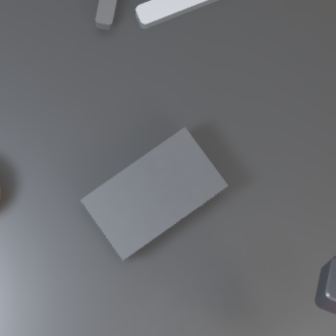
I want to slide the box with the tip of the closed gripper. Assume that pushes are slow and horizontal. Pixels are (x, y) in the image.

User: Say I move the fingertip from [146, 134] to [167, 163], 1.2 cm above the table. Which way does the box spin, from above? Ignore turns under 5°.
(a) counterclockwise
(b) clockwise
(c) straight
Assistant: b
